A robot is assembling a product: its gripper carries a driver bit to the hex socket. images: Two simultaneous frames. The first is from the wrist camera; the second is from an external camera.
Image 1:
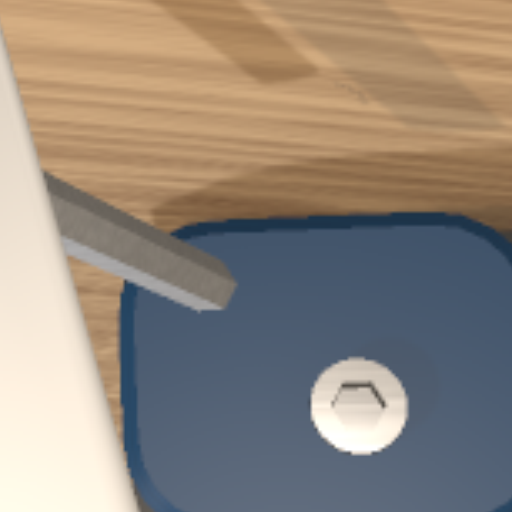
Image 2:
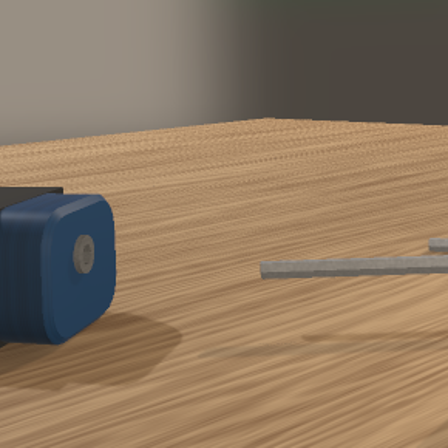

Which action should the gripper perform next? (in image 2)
Swing the driver bit's rear end 3 degrees toward the bottom of the picture and 16 degrees toward the viewer, pivoting on its tip. Shift the driver bit 2 mm toward the top of the picture and 12 mm toward the viewer. Then push it straight in.
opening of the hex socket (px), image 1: (358, 405)
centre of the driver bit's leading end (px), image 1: (211, 286)
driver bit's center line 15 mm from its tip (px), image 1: (140, 253)
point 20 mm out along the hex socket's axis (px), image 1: (365, 377)
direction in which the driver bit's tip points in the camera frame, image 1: [0.48, 0.23, 0.85]
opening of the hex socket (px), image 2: (86, 254)
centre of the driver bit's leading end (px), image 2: (260, 270)
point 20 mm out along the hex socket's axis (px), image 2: (176, 256)
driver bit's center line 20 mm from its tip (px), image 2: (354, 267)
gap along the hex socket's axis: 35 mm
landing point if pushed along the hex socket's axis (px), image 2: (107, 265)
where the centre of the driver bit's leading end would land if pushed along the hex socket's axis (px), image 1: (226, 351)
